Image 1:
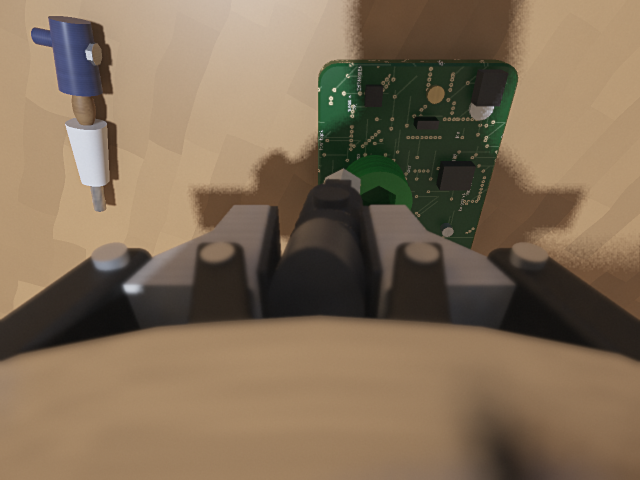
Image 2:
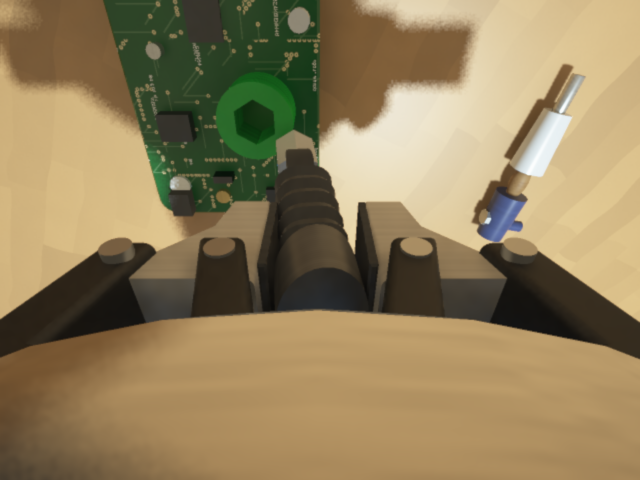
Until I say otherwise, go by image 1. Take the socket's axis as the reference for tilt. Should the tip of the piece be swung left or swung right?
It should be swung left.
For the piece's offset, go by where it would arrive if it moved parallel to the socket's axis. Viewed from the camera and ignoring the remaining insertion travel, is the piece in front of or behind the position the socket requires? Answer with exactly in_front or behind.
in_front
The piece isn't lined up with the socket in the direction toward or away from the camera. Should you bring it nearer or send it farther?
Farther
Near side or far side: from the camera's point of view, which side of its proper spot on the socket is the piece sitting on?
Near side
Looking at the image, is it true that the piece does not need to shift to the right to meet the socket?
No
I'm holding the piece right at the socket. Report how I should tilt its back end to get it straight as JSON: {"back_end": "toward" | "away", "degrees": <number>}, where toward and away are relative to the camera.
{"back_end": "away", "degrees": 8}
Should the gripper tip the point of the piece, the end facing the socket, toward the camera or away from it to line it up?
Toward the camera
